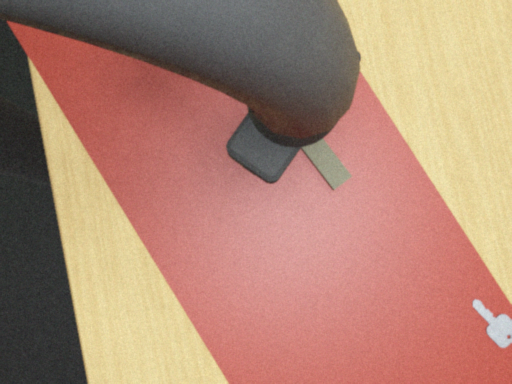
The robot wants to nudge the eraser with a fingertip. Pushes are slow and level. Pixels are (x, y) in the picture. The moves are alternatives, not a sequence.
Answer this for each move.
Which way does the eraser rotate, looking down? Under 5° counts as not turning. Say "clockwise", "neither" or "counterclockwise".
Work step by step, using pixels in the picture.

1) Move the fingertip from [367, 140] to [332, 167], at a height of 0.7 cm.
Center of mass: [325, 161]
Looking along the push, its line passes 0.8 cm left of the center of mass.
Pushing on the left turns it clockwise.
Answer: clockwise

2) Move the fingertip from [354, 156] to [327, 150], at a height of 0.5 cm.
Center of mass: [325, 161]
Looking along the push, its line passes 1.0 cm right of the center of mass.
Pushing on the right turns it counterclockwise.
Answer: counterclockwise

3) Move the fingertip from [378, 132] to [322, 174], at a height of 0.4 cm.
Center of mass: [325, 161]
Looking along the push, its line passes 0.8 cm left of the center of mass.
Pushing on the left turns it clockwise.
Answer: clockwise

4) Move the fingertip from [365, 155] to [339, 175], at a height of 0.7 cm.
Center of mass: [325, 161]
Looking along the push, its line passes 1.8 cm left of the center of mass.
Pushing on the left turns it clockwise.
Answer: clockwise

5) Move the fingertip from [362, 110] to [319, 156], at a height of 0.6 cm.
Center of mass: [325, 161]
Looking along the push, its line passes 0.7 cm right of the center of mass.
Pushing on the right turns it counterclockwise.
Answer: counterclockwise

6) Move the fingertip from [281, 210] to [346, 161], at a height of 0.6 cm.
Center of mass: [325, 161]
Looking along the push, its line passes 1.2 cm right of the center of mass.
Pushing on the right turns it counterclockwise.
Answer: counterclockwise
